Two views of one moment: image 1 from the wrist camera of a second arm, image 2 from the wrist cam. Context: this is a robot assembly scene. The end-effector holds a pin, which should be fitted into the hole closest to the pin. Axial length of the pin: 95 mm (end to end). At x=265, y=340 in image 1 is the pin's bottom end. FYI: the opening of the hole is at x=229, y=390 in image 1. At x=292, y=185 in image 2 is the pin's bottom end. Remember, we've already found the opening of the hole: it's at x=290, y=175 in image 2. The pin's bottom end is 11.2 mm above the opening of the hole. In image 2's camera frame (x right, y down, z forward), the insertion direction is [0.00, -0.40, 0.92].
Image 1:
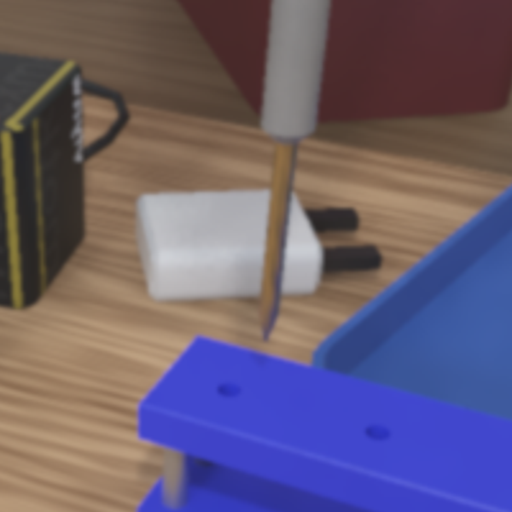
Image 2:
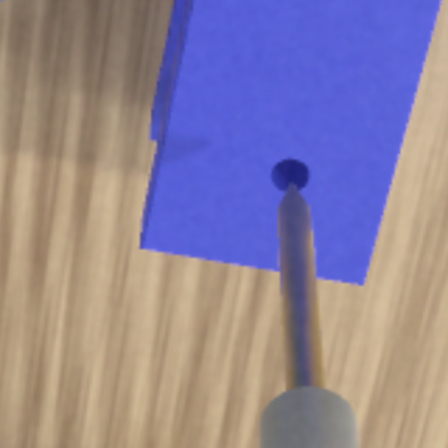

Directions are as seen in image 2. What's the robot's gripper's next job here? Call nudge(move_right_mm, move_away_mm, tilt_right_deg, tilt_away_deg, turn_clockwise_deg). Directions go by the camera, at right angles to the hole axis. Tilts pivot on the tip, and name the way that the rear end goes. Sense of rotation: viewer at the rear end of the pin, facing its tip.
nudge(-0.1, 5.6, 0, 0, 0)
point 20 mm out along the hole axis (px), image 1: x=237, y=290
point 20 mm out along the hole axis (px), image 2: x=297, y=282
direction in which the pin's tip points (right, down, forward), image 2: [0.00, -0.40, 0.92]
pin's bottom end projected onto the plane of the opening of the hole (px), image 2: x=288, y=130
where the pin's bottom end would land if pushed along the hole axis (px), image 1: x=260, y=394
